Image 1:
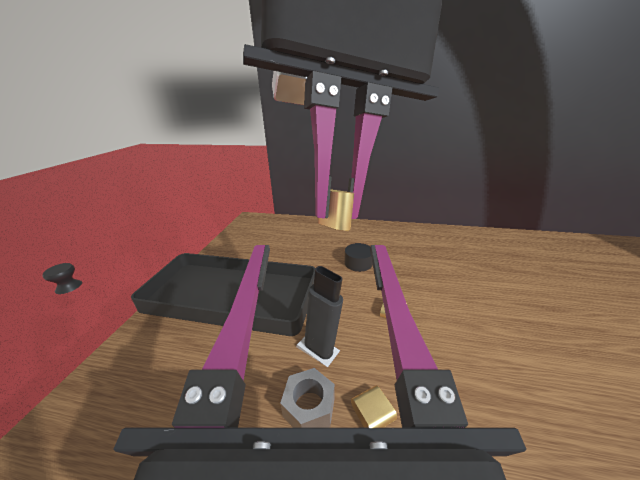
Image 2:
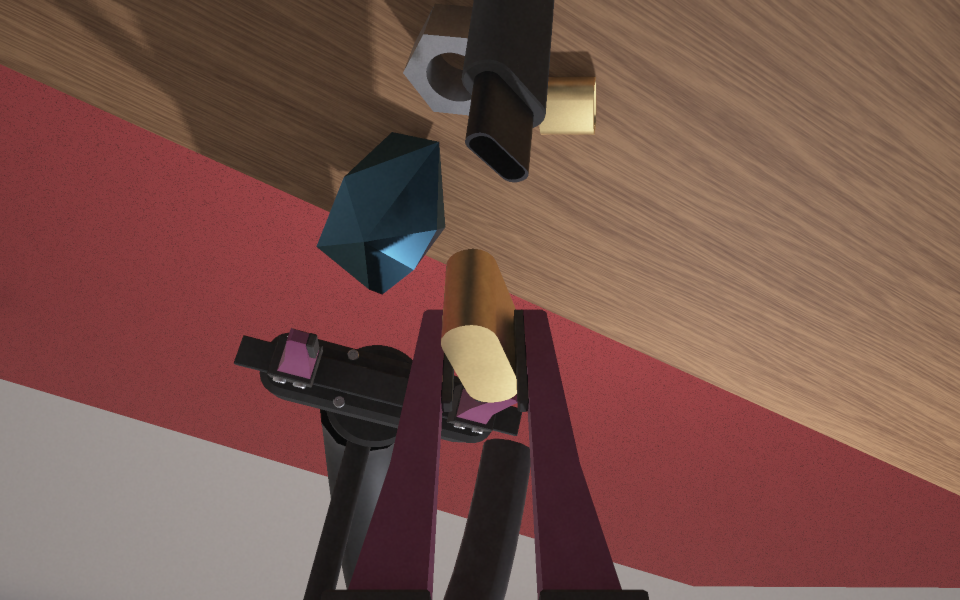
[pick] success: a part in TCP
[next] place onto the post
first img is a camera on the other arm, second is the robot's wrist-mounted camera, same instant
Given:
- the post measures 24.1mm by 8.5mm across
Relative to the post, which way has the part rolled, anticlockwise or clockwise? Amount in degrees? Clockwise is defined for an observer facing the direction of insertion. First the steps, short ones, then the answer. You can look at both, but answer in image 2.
Across its leading end, its midline runs from (458, 294) to (505, 284)
Matched to the post, that would run from (462, 300) to (502, 278)
So it's rolled about 19° clockwise
So: 19 degrees clockwise
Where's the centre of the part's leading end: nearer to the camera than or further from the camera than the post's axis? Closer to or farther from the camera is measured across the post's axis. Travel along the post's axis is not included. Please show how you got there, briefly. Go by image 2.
Image 2: leading end at (482, 289), post at (497, 158)
Image 1: leading end at (333, 226), post at (328, 273)
Let g be the gap along the axis, d the offset away from image 2's camera, and s the offset to the right in image 2
s ≈ -0.2 mm
In image 2 it looks 32.2 mm out along the axis: 0.79 g + 0.61 d = 32.2
In image 1 it looks 33.4 mm out along the axis: 0.75 g - 0.63 d + 0.23 s = 33.4
Solving: g = 42.6 mm, d = -2.4 mm
So: nearer
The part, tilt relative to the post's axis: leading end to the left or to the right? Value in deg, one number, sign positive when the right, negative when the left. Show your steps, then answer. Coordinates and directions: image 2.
Leading end at (482, 289)
20 mm back along its center line: (481, 351)
If it were straight, that would be at (473, 365)
The difference has a component of 6.6 px to the right
At about 4.3 px/mm, that's 6.6 / 4.3 = 1.5 mm
Its rear end leans asin(1.5 / 20) = 4° that way, so its leading end points to the left
So: -4
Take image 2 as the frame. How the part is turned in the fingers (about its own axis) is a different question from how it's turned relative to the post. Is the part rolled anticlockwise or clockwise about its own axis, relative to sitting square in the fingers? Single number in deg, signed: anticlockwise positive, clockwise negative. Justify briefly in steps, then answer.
Across its leading end, its midline runs from (458, 294) to (505, 284)
Square in the fingers, that would run from (457, 289) to (506, 289)
So it's rolled about 18° anticlockwise
So: 18
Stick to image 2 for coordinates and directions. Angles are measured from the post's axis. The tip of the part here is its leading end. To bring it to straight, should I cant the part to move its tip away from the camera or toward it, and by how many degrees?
Tip toward the camera, 20°
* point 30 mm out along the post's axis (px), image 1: (333, 243)
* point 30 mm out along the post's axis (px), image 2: (487, 250)
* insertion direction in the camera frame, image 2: [0.10, -0.90, 0.42]
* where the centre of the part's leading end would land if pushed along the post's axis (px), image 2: (497, 153)
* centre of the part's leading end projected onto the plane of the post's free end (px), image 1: (327, 271)
